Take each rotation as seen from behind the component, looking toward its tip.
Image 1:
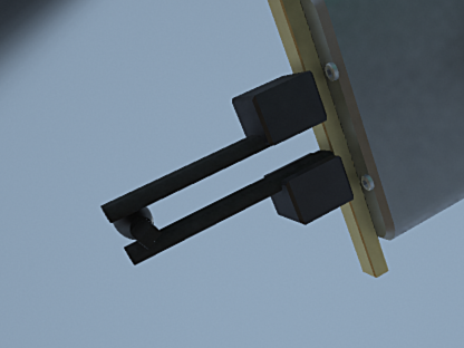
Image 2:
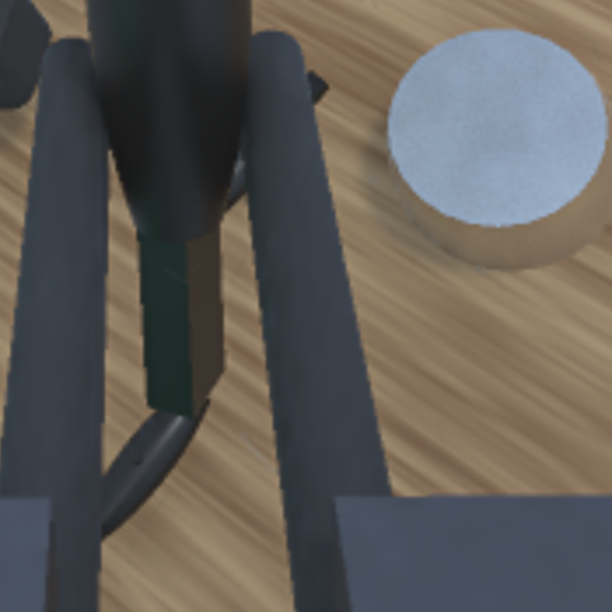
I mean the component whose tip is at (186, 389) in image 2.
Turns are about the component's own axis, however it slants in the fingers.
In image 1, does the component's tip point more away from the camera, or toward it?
toward
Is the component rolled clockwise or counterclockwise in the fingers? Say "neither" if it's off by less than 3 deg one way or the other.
clockwise
